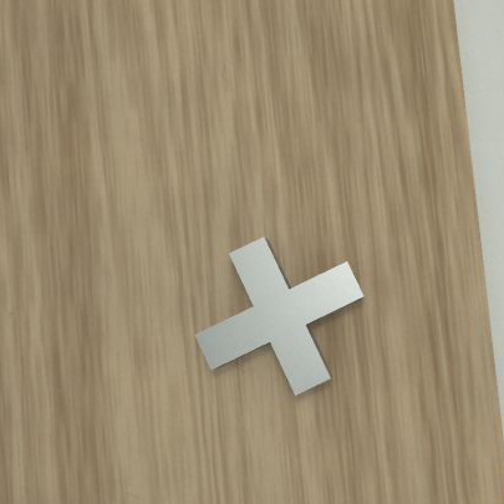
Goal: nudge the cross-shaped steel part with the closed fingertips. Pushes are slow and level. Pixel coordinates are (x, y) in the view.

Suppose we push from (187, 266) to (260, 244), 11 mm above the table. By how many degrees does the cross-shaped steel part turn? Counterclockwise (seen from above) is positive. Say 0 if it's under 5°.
-38
